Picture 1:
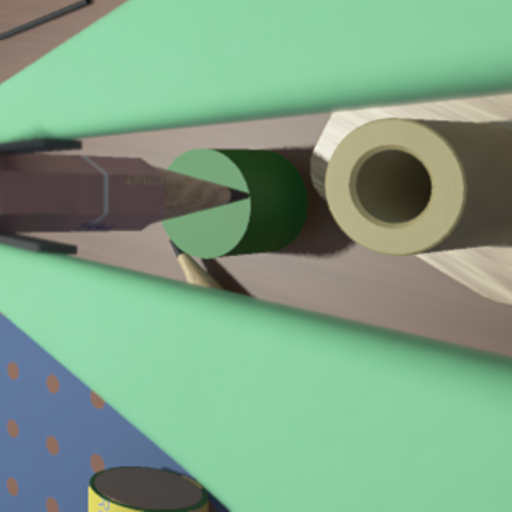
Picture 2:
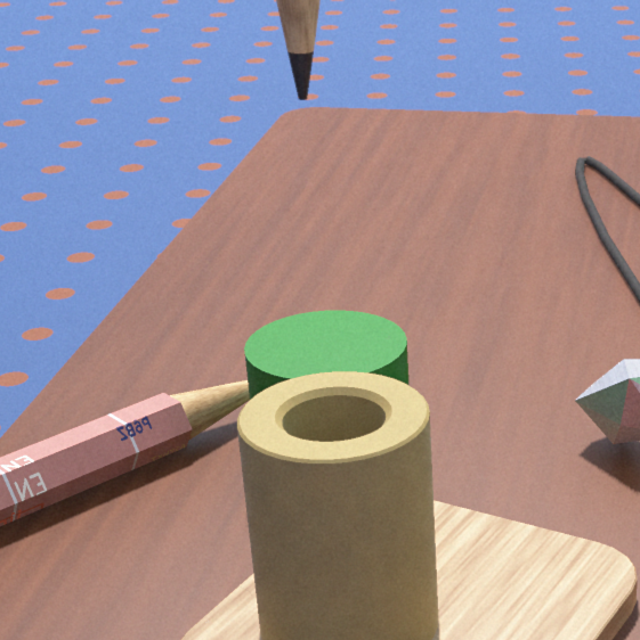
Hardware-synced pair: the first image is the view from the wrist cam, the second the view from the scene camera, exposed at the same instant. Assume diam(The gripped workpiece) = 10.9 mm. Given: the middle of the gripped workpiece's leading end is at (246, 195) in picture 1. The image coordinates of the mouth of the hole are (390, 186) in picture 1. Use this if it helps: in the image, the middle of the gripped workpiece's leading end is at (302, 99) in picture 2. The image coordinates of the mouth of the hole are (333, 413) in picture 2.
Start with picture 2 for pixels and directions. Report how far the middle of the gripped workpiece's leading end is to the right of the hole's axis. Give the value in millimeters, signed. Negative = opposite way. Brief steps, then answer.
Leading end at (302, 99), hole at (333, 413)
Gap along the axis ≈ 44.7 mm
Pushed straight in, it lands at (327, 412)
Its miss has a component of 5.7 px to the left
Scale that way ≈ 7.23 px/mm
Offset = 5.7 / 7.23 = 0.8 mm
Answer: -0.8

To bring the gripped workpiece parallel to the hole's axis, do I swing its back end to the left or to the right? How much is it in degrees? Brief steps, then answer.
Leading end at (302, 99)
10 mm back along its center line: (299, 18)
If it were straight, that would be at (296, 18)
The difference has a component of 2.7 px to the right
At about 8.24 px/mm, that's 2.7 / 8.24 = 0.3 mm
Its back end leans asin(0.3 / 10) = 2° that way, so its leading end points to the left
Answer: Left, 2 degrees

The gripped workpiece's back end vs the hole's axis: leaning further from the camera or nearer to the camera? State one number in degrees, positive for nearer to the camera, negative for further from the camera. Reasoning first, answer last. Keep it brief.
Leading end at (302, 99)
10 mm back along its center line: (299, 18)
If it were straight, that would be at (296, 18)
The difference has a component of 0.8 px further from the camera
At about 2.01 px/mm, that's 0.8 / 2.01 = 0.4 mm
Its back end leans asin(0.4 / 10) = 2° that way, so its leading end points nearer to the camera
Answer: -2

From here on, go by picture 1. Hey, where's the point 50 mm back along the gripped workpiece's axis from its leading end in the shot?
(4, 192)

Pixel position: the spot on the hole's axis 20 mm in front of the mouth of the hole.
(332, 188)

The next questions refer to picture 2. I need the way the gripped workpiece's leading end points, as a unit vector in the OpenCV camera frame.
[-0.02, 0.89, 0.45]

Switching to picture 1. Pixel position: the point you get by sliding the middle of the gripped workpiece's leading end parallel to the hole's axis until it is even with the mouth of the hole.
(388, 190)

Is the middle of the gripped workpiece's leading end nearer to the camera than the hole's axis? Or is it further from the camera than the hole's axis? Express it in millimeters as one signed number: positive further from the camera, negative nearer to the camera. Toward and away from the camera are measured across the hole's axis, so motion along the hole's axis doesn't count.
0.3
